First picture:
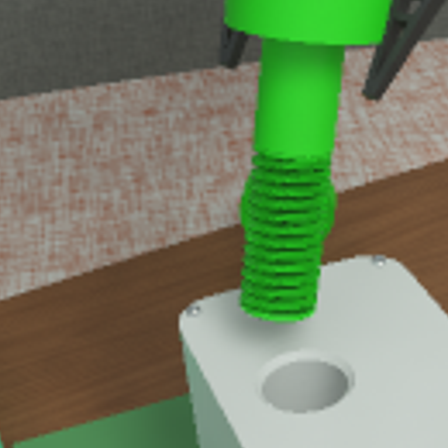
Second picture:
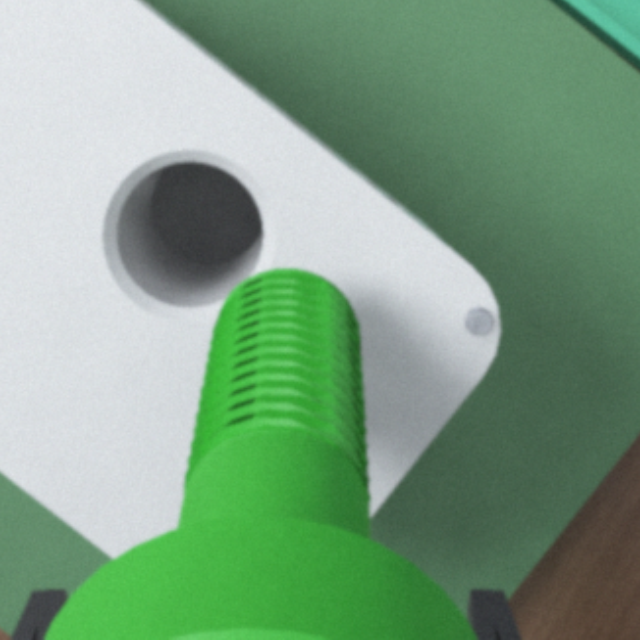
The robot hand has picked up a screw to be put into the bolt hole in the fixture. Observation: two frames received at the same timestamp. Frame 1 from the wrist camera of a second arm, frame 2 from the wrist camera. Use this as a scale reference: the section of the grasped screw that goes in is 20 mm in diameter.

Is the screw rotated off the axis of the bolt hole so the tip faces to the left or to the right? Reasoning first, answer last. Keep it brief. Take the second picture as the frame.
Tip at (287, 331)
50 mm back along its center line: (272, 563)
If it were straight, that would be at (288, 428)
The difference has a component of 16.3 px to the left
At about 10.4 px/mm, that's 16.3 / 10.4 = 1.6 mm
Its back end leans asin(1.6 / 50) = 2° that way, so its tip points to the right
Answer: Right
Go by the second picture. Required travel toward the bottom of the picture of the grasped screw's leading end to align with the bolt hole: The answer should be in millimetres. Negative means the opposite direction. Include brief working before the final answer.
Tip at (287, 331), bolt hole at (189, 236)
Gap along the axis ≈ 9.9 mm
Pushed straight in, it lands at (287, 318)
Its miss has a component of 83.1 px toward the bottom of the picture
Scale that way ≈ 6.99 px/mm
Offset = 83.1 / 6.99 = 11.9 mm
Answer: -11.9
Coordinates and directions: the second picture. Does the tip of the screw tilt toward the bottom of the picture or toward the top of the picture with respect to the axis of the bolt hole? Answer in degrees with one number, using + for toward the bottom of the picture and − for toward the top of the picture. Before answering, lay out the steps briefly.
Tip at (287, 331)
50 mm back along its center line: (272, 563)
If it were straight, that would be at (288, 428)
The difference has a component of 140.8 px toward the bottom of the picture
At about 10.32 px/mm, that's 140.8 / 10.32 = 13.6 mm
Its back end leans asin(13.6 / 50) = 16° that way, so its tip points toward the top of the picture
Answer: -16
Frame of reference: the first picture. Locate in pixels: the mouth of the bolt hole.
(304, 380)
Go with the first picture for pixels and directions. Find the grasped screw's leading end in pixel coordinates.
(277, 307)
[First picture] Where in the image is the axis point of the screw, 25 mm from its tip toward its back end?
(286, 212)
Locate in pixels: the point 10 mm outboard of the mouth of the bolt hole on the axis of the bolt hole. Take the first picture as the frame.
(301, 347)
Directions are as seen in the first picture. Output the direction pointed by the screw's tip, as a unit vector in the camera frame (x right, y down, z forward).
[-0.13, 0.93, 0.34]
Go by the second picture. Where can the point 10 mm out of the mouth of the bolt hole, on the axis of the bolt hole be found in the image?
(183, 244)
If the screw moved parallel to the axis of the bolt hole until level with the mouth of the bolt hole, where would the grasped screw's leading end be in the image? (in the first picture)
(281, 339)
